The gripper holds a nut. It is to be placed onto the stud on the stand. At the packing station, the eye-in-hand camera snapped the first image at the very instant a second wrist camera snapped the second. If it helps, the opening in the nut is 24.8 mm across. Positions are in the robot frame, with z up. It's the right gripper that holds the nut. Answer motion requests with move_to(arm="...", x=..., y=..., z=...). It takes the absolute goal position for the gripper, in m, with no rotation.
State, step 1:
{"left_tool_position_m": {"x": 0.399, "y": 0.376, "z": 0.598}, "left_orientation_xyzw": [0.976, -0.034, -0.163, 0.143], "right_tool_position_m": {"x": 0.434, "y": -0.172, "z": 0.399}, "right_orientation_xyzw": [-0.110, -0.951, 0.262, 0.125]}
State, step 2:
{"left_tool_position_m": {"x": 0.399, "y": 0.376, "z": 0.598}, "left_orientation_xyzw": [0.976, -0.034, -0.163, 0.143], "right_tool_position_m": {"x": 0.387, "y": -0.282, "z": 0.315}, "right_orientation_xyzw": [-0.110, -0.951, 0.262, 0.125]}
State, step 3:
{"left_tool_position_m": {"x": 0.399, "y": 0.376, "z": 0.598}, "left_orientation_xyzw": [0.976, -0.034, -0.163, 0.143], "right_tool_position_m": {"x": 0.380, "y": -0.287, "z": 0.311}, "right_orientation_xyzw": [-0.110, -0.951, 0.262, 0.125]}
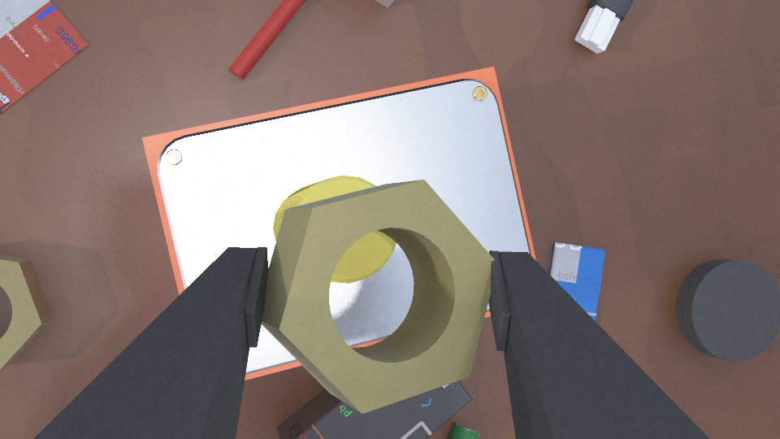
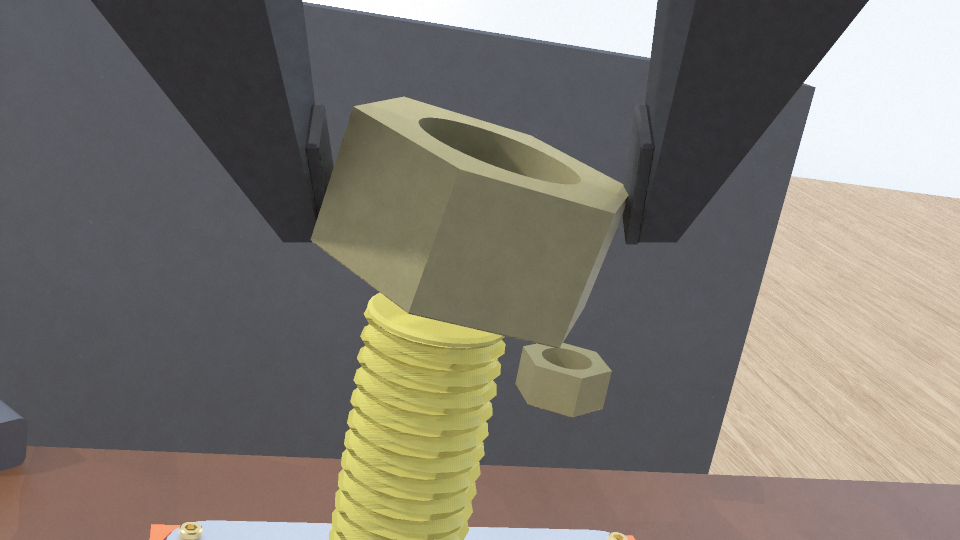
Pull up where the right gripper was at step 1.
{"x": 0.434, "y": -0.172, "z": 0.399}
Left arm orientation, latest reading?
[0.976, -0.034, -0.163, 0.143]
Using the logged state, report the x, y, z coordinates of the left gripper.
{"x": 0.399, "y": 0.376, "z": 0.598}
